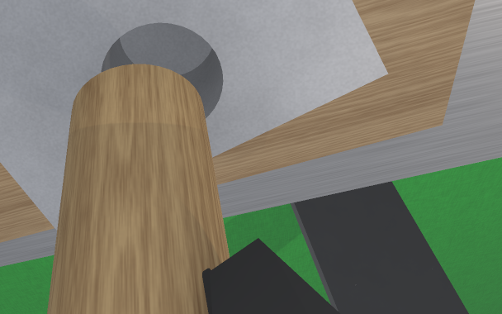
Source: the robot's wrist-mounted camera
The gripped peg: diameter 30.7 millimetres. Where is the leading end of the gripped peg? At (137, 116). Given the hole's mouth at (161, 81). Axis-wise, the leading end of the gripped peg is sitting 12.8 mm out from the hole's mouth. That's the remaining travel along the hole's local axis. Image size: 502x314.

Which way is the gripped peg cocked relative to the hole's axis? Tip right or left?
Left
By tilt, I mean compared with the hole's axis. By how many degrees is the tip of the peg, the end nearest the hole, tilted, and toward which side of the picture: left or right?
7.7° to the left
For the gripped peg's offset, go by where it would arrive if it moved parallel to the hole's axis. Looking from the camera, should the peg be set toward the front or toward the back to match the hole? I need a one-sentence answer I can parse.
It should be set toward the front.
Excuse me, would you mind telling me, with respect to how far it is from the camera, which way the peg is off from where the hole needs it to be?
Too far from the camera
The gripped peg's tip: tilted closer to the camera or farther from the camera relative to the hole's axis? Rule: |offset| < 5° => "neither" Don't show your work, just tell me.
Closer
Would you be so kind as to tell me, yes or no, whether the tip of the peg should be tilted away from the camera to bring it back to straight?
Yes
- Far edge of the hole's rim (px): (153, 133)
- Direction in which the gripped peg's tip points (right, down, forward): [-0.02, -0.62, 0.79]
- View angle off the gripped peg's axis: 43.0°
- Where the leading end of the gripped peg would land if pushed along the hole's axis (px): (142, 92)
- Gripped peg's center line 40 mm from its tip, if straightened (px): (116, 233)
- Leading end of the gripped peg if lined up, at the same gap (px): (158, 104)
